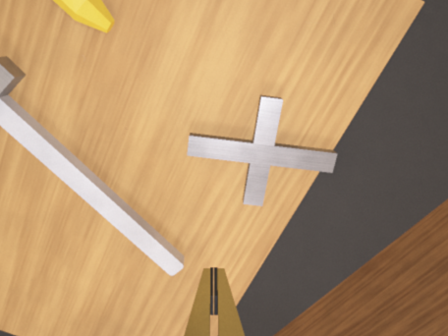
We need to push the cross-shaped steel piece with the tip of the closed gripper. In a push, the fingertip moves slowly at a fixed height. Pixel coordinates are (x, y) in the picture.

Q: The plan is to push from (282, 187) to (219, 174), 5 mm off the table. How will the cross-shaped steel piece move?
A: It slides, and turns clockwise by about 40° (seen from above).
